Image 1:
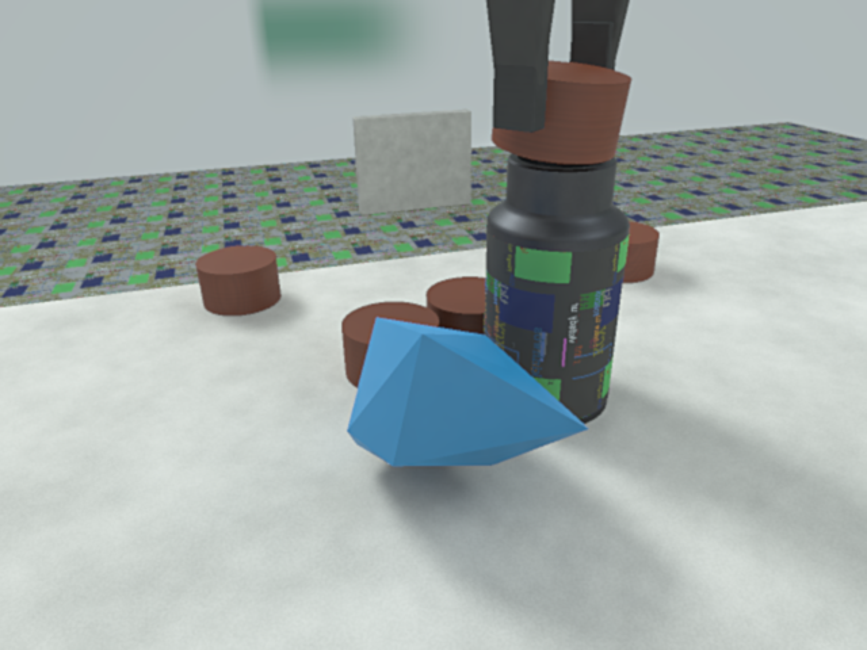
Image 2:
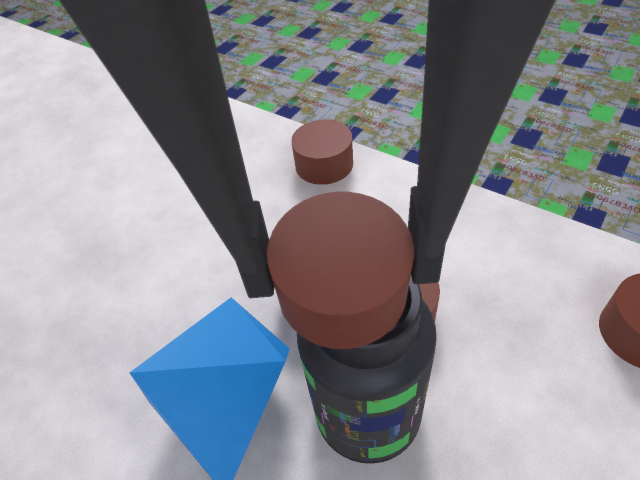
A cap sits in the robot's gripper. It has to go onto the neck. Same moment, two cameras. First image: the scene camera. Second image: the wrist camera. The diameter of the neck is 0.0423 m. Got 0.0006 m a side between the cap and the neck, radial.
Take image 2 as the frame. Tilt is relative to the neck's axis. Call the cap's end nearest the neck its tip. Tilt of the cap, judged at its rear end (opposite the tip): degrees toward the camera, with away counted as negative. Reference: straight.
6°
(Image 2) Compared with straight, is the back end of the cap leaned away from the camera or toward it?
Toward the camera
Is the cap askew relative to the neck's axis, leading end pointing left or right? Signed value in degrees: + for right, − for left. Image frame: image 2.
-1
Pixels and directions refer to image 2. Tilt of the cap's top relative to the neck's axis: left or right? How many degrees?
1 degree right
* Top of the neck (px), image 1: (561, 156)
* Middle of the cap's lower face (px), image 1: (552, 145)
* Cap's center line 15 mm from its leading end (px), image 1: (559, 104)
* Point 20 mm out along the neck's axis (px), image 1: (565, 103)
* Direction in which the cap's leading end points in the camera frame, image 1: [-0.08, 0.86, 0.50]
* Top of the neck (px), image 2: (364, 295)
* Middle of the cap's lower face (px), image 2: (342, 288)
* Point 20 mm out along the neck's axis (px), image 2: (363, 263)
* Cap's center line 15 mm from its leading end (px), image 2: (341, 267)
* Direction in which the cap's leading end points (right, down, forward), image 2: [0.07, 0.56, 0.83]
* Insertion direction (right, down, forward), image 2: [0.09, 0.64, 0.76]
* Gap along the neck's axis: 5.7 mm
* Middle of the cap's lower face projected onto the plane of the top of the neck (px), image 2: (343, 296)
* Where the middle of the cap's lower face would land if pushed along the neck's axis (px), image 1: (551, 160)
